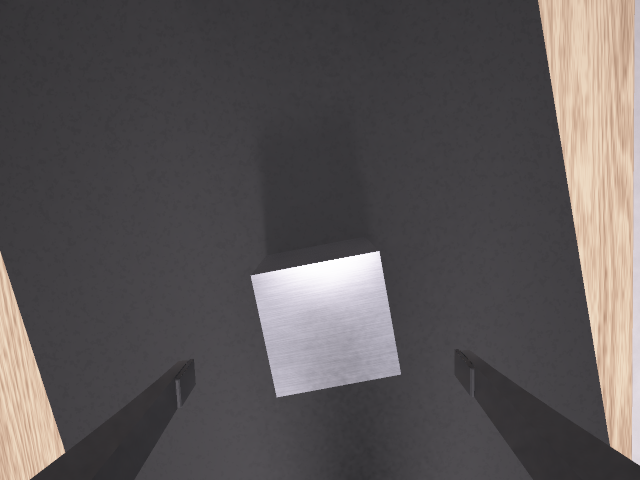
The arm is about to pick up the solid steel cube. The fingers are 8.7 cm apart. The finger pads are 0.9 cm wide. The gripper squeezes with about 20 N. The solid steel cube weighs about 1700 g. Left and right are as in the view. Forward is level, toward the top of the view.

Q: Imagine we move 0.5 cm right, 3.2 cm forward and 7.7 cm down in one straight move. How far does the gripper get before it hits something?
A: All the way
